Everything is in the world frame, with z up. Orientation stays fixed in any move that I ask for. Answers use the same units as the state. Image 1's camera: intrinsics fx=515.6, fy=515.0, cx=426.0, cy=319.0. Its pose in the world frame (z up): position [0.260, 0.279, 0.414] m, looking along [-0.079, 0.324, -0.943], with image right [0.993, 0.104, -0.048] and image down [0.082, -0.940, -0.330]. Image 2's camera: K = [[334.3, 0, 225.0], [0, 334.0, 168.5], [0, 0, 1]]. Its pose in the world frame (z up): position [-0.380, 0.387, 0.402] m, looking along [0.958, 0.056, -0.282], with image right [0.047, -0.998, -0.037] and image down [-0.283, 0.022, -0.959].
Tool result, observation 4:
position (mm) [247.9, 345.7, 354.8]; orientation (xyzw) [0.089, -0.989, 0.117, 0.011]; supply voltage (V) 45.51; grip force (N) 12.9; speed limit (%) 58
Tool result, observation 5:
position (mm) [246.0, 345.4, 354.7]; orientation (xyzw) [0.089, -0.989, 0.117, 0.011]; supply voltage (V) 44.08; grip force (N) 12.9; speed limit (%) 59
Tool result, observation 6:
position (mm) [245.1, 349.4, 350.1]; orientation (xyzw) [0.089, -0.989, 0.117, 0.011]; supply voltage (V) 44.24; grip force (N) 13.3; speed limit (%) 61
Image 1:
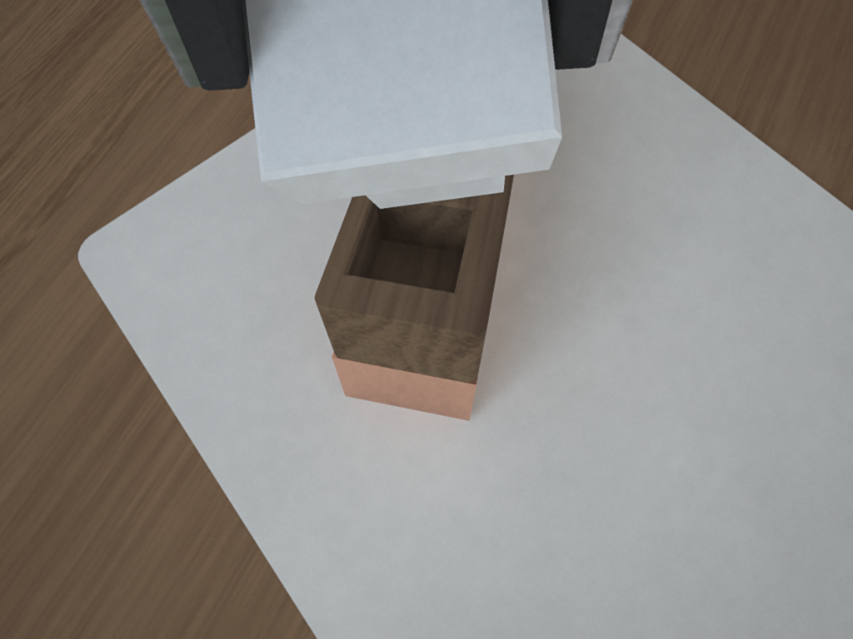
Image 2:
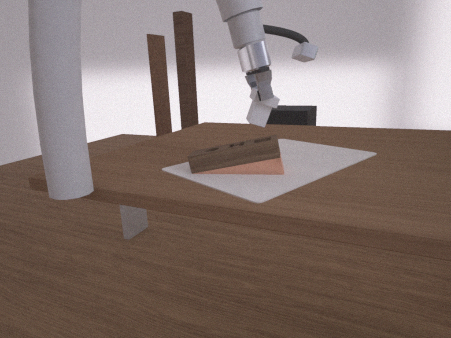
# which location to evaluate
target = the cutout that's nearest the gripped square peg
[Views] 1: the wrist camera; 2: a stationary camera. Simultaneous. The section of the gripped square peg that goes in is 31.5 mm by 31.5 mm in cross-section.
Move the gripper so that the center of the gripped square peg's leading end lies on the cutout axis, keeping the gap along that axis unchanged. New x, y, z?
[239.1, 343.0, 351.4]

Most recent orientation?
[0.089, -0.989, 0.117, 0.011]

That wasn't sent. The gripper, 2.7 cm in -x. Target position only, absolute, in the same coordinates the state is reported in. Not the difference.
[218.1, 349.4, 350.1]
